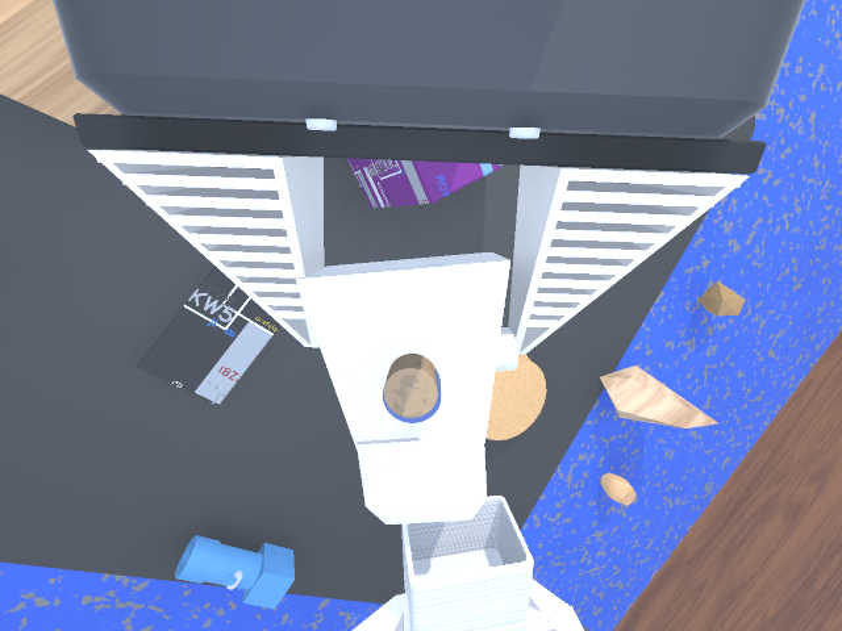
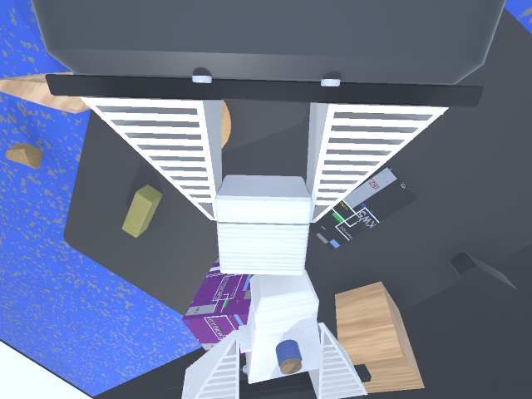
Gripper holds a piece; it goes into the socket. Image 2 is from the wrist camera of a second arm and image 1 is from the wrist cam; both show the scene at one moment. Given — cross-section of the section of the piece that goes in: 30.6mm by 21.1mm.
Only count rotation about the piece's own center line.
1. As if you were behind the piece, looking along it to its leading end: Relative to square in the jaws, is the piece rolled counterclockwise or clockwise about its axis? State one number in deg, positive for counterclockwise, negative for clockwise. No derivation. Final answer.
-2
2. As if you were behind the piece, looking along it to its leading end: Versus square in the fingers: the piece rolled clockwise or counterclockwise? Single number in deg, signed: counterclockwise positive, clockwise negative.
-2
